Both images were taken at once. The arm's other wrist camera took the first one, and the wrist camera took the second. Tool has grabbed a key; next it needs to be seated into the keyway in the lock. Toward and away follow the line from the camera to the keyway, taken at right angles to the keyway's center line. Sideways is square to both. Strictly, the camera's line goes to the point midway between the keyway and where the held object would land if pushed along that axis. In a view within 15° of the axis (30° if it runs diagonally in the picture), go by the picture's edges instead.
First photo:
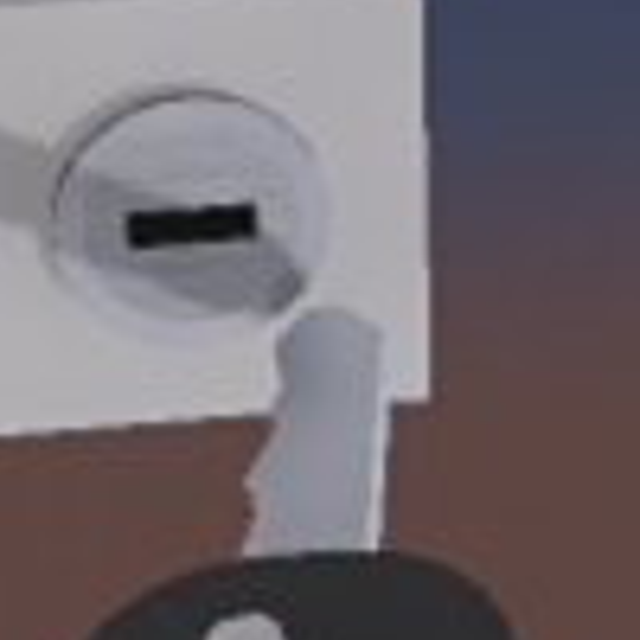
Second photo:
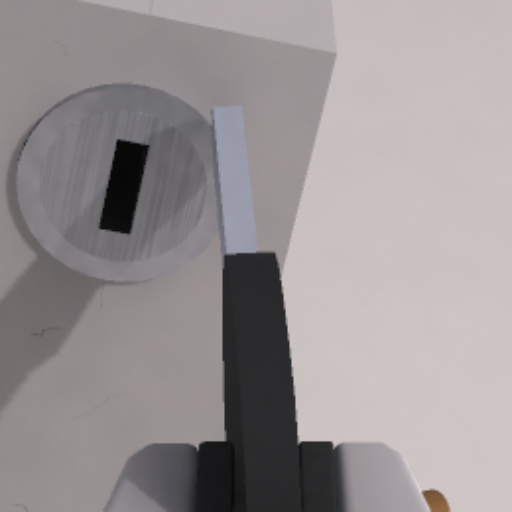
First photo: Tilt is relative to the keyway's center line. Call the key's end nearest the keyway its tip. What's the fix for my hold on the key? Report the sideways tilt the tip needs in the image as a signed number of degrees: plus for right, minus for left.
-16°
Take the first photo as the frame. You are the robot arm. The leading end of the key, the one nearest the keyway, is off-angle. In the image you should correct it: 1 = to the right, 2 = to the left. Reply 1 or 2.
2
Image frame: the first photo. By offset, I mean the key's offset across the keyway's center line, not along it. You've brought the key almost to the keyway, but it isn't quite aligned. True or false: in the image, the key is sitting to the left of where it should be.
False
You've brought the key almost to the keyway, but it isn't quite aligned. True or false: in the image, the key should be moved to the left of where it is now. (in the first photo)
True
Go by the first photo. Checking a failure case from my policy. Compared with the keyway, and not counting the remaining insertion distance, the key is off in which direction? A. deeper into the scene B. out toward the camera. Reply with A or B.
A
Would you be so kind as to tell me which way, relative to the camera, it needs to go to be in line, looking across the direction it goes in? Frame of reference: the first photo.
Toward the camera
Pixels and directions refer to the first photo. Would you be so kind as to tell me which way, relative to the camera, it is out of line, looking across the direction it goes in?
Away from the camera
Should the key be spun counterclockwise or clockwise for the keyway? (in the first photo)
Clockwise
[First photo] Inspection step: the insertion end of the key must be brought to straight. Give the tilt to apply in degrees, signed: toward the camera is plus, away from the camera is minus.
-4°
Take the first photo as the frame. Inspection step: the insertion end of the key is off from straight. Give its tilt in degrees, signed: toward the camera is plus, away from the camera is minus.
4°
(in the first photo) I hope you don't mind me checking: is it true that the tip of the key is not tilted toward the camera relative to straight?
No
